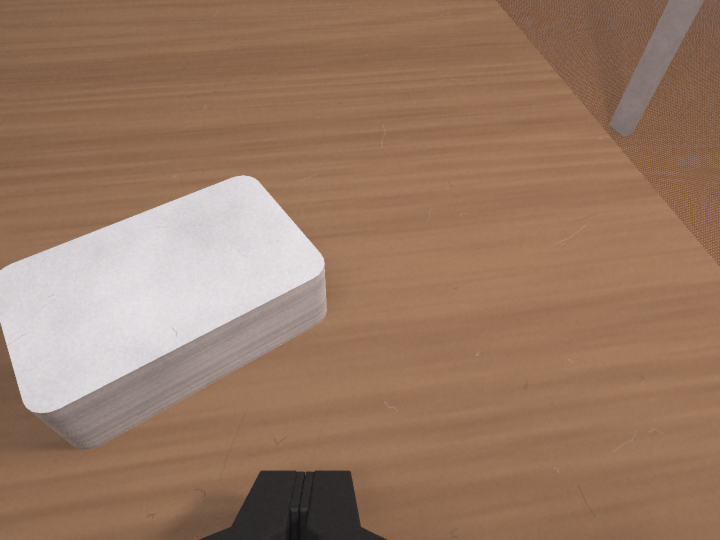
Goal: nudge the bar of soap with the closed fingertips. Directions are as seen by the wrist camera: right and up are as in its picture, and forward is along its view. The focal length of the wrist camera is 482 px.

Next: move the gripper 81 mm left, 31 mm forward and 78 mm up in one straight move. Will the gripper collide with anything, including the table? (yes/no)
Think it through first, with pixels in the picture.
Path of the gripper's tip: (305, 511) to (54, 207)
Height above the table: 10 mm to 34 mm
After 40 mm, a finger hits the bar of soap at (161, 356).
Answer: yes

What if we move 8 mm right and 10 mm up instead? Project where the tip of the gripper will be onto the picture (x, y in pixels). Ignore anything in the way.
(338, 471)
